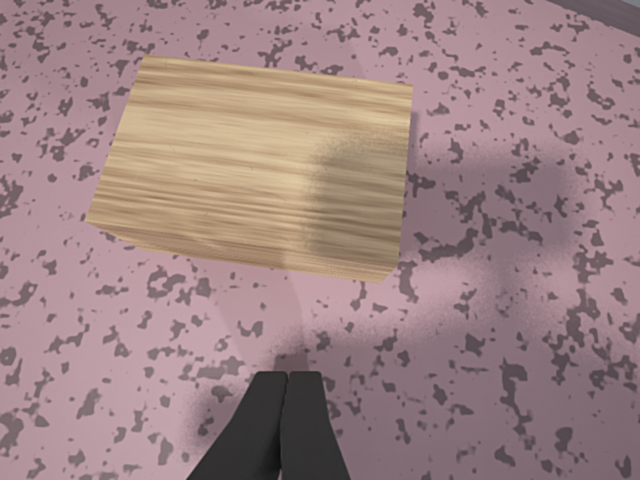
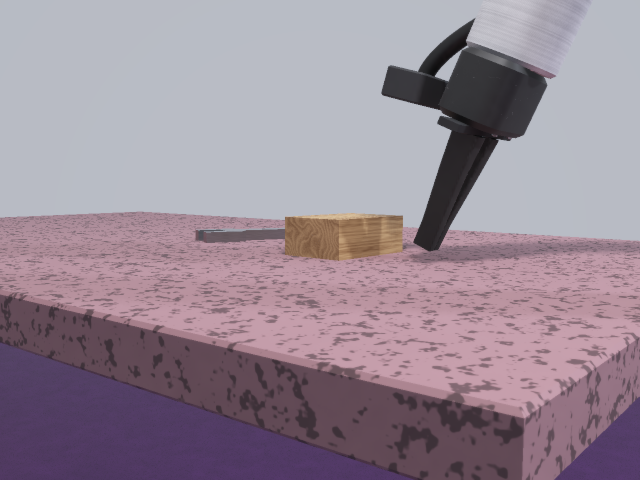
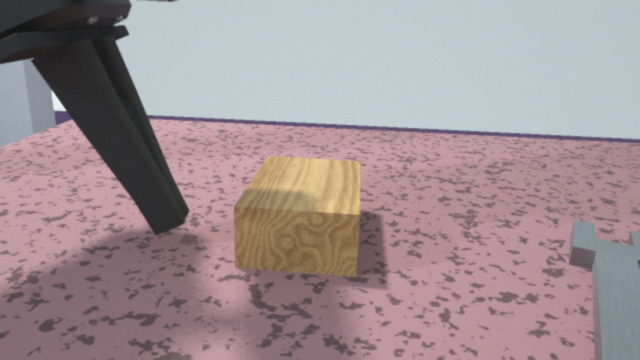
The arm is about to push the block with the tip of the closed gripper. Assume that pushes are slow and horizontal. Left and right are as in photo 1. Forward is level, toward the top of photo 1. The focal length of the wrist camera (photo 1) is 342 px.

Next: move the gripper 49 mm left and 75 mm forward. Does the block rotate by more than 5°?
Yes.
